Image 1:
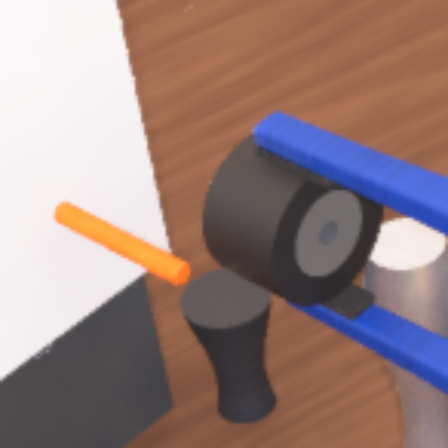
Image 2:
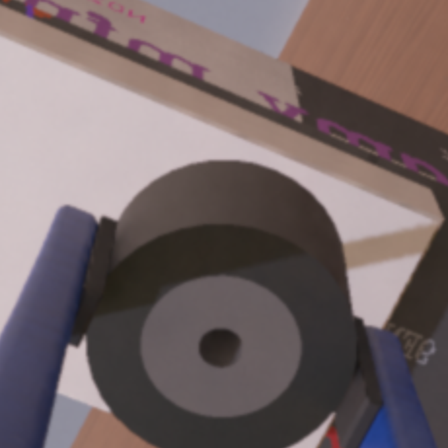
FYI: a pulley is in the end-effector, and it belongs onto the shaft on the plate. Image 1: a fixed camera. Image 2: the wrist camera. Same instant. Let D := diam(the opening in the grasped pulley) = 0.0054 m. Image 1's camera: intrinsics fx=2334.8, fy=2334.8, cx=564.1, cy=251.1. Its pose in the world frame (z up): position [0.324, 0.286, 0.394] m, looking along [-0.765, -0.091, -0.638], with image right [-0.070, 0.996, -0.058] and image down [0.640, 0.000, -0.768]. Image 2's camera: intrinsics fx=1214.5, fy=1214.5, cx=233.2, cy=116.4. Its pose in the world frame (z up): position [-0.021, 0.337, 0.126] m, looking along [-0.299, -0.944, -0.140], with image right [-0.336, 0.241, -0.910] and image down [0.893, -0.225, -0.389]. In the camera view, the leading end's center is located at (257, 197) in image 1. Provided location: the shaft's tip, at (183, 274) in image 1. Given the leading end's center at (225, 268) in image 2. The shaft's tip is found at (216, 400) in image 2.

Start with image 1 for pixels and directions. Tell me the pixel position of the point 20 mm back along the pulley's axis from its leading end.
(325, 231)

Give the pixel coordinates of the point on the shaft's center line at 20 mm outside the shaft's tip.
(252, 310)

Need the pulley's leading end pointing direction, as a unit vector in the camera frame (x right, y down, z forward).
[-0.77, -0.36, 0.54]

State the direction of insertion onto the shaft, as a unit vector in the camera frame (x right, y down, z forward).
[-0.79, -0.36, 0.50]

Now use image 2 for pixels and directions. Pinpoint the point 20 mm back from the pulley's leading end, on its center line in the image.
(221, 343)

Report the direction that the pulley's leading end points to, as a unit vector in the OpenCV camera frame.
[0.02, -0.33, 0.94]

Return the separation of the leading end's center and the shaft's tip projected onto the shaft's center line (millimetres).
2.9 mm

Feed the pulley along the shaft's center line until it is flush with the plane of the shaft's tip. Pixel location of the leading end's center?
(225, 258)

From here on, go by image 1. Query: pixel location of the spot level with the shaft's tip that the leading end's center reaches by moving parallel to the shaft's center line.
(247, 192)

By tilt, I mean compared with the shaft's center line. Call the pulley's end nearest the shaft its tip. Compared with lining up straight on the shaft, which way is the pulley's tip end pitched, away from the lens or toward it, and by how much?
Away from the lens, 2°

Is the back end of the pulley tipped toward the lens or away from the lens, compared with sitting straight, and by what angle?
Toward the lens, 2°

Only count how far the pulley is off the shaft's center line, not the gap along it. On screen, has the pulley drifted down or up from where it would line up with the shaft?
Up

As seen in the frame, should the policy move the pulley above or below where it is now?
Below

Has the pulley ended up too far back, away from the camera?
Yes

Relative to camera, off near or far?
Far
